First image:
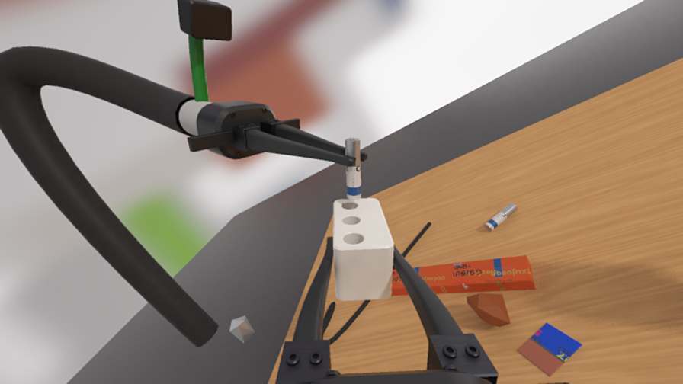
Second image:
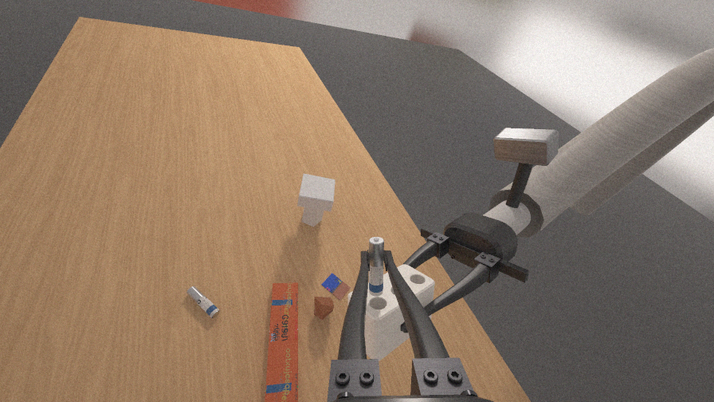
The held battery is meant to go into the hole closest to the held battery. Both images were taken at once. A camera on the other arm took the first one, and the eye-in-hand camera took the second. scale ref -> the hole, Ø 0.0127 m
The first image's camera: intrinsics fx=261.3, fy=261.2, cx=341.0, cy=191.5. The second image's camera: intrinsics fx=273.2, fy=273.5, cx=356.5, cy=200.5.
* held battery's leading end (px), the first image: (354, 197)
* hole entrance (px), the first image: (349, 205)
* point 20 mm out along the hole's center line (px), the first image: (349, 181)
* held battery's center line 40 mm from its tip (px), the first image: (352, 144)
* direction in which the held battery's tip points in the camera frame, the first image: [0.05, 0.92, 0.38]
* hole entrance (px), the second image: (378, 303)
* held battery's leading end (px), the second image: (376, 291)
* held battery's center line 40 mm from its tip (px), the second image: (376, 245)
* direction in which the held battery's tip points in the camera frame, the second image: [0.02, 0.93, 0.37]
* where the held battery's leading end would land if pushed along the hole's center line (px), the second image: (375, 299)
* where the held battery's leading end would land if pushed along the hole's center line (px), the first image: (354, 205)
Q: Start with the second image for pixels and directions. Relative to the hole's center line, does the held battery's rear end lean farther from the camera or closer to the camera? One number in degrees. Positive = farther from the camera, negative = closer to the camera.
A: -1.0
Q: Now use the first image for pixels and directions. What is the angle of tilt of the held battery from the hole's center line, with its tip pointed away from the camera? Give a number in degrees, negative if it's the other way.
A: -0.7
